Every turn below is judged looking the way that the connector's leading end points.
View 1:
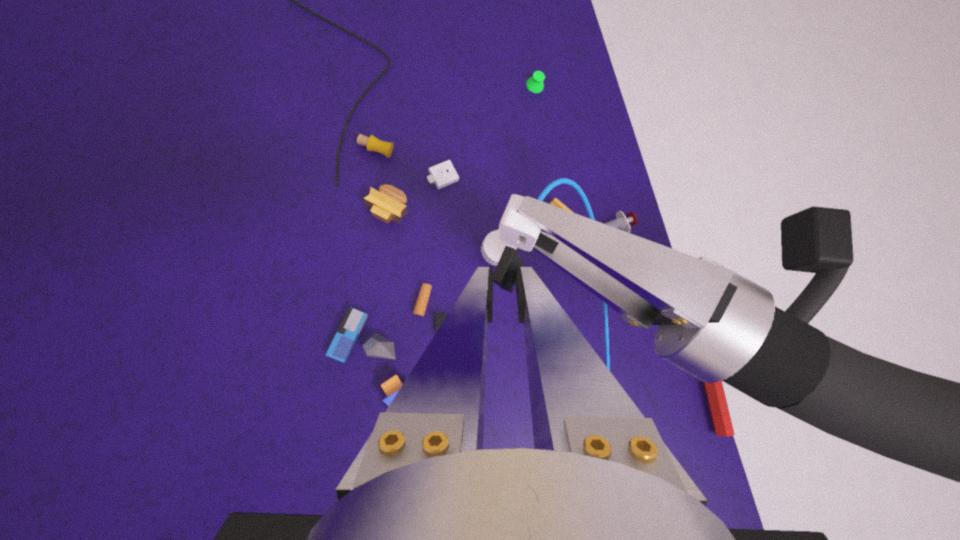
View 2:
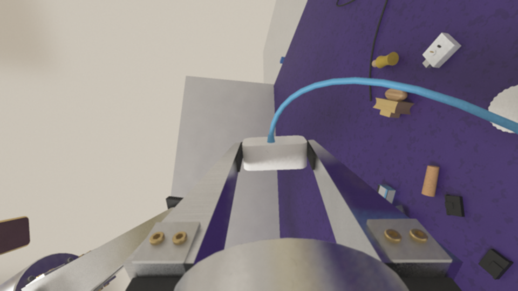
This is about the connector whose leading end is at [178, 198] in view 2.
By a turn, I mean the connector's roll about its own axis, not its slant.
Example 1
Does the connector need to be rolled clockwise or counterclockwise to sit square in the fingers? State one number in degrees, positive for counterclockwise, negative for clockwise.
-14
